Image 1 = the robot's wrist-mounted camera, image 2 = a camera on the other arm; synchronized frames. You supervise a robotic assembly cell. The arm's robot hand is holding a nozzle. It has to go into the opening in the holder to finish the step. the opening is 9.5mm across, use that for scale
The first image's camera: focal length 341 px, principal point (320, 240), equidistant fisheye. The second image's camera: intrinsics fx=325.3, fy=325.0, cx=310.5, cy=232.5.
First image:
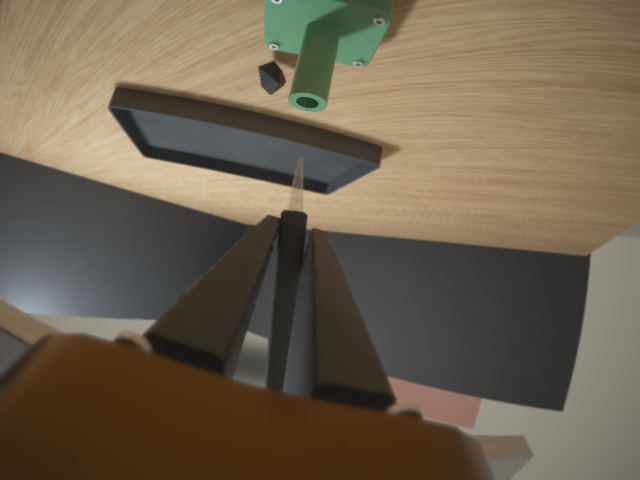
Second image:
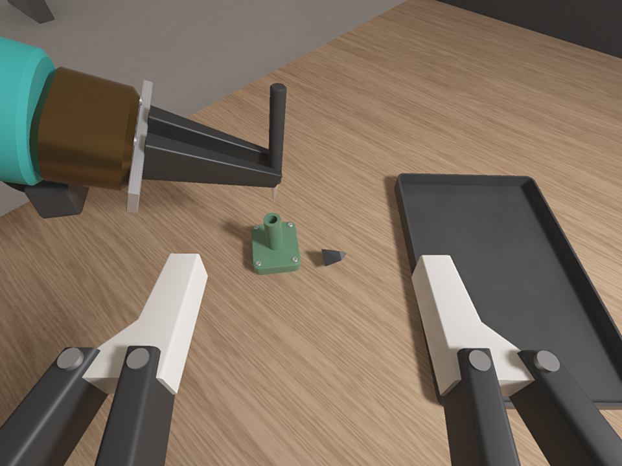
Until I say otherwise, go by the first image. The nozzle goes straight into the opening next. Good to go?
No. Swing the nozzle's back end 4 deg left and 6 deg to the near side, pivoting on its tip. Shift the nozzle 1.8 mm left and 3.0 mm to the near side. Then guide it straight in.
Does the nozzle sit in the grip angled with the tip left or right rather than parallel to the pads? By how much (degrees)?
10 deg left
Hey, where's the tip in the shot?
(301, 156)
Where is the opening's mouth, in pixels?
(307, 102)
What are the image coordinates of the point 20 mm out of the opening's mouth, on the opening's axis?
(298, 147)
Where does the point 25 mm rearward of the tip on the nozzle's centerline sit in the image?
(293, 220)
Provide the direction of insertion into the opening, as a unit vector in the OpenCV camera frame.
[0.16, -0.98, 0.09]
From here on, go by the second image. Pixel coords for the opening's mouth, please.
(272, 219)
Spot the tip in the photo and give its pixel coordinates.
(273, 201)
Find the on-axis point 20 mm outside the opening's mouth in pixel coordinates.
(270, 204)
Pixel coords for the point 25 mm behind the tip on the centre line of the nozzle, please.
(274, 178)
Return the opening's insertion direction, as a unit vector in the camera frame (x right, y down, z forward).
[-0.03, 0.58, 0.81]
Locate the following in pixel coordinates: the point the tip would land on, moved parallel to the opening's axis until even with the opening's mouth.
(275, 217)
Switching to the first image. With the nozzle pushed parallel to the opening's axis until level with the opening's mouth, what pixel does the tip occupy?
(311, 106)
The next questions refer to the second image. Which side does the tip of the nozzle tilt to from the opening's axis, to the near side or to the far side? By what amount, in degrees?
4 deg to the near side
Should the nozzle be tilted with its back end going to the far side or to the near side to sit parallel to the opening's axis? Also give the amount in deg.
4 deg to the near side
